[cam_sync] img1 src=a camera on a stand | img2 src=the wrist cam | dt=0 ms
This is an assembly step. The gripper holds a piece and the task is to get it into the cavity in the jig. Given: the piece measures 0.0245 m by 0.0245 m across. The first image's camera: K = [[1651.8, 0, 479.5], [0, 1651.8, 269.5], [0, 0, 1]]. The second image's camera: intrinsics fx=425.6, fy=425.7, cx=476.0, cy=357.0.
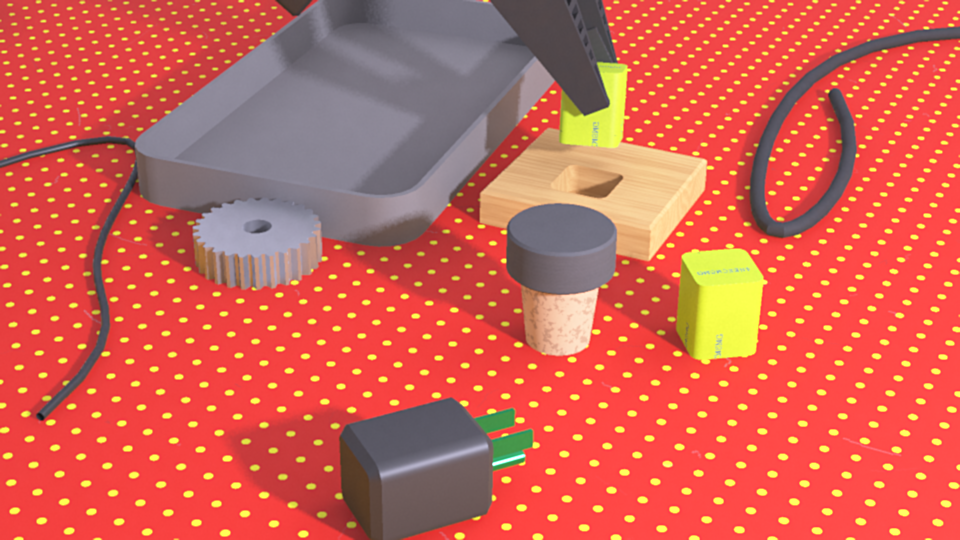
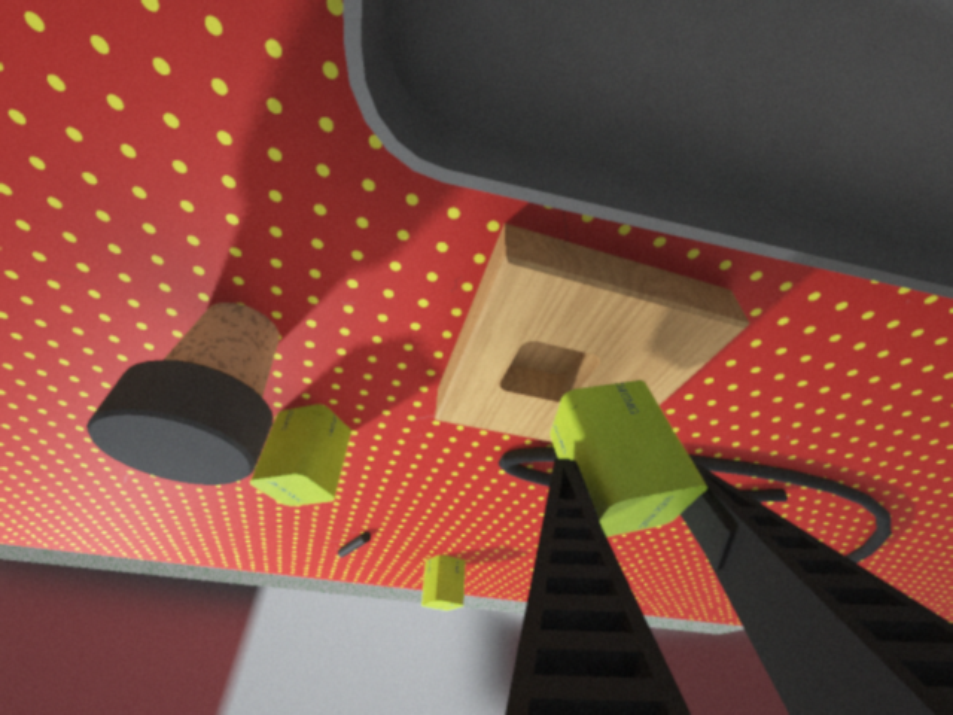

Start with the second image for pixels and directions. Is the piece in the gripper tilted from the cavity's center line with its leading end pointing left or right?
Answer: left
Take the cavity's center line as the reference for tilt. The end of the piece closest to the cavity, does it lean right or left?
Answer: It leans left.
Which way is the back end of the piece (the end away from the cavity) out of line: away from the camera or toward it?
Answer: Away from the camera
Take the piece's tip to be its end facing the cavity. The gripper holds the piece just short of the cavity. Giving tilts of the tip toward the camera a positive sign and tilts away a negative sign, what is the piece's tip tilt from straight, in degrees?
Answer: +4°
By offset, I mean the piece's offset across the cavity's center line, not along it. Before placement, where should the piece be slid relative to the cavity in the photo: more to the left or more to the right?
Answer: It should be slid more to the left.
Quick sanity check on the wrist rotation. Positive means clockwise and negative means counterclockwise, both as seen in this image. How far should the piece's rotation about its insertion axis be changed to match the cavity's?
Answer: 14°
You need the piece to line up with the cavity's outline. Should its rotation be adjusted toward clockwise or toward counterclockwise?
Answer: It should be adjusted toward clockwise.
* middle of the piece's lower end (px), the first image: (590, 139)
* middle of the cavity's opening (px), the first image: (587, 181)
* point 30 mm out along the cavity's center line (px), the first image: (590, 115)
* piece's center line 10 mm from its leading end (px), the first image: (592, 116)
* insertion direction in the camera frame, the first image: [-0.01, 0.87, 0.49]
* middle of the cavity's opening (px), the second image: (547, 374)
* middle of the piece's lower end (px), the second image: (595, 410)
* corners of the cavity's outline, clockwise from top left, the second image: (525, 338), (605, 357), (566, 404), (495, 389)
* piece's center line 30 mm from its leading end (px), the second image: (643, 512)
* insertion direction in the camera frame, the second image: [0.03, -0.75, 0.66]
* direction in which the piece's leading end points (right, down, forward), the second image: [-0.20, -0.74, 0.64]
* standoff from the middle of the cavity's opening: 13.1 mm
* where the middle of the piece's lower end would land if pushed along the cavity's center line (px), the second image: (589, 374)
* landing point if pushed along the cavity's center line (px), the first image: (589, 168)
